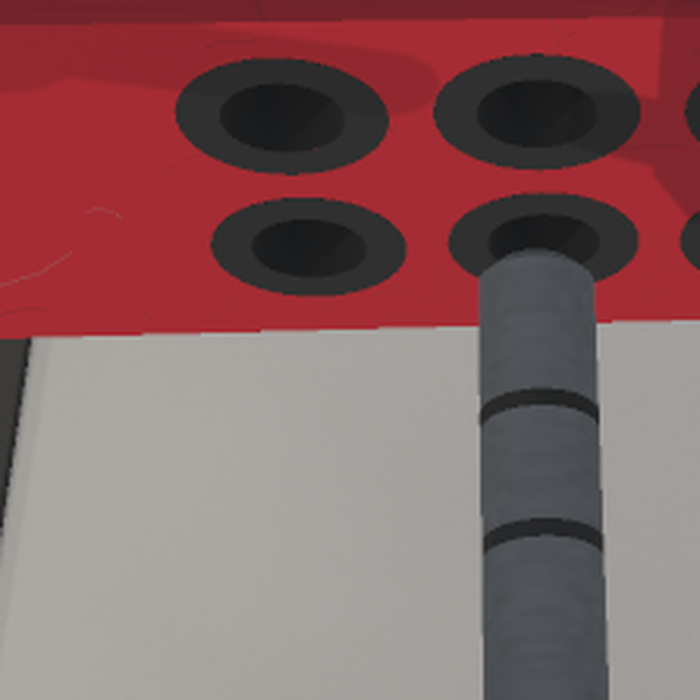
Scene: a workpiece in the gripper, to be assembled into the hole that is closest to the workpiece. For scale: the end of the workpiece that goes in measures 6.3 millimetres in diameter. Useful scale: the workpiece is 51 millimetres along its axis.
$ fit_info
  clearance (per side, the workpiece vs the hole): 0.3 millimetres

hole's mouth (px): (537, 113)
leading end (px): (535, 269)
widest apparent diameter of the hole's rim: 122 px
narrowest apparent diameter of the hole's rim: 68 px
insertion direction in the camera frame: [-0.08, -0.89, 0.45]
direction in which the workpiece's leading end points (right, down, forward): [-0.08, -0.89, 0.44]
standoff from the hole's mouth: 11.0 mm
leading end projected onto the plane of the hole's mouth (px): (531, 103)
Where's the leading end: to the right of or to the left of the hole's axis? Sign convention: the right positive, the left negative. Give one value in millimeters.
-0.3
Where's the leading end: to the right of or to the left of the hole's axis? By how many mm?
left, 0.3 mm
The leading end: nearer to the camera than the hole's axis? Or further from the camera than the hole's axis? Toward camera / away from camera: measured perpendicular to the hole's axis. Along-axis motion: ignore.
nearer
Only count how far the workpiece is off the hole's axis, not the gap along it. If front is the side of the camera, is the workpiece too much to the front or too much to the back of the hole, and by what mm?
Too much to the front, 1.0 mm.
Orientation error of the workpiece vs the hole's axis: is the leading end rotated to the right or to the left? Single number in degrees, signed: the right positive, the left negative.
0.0
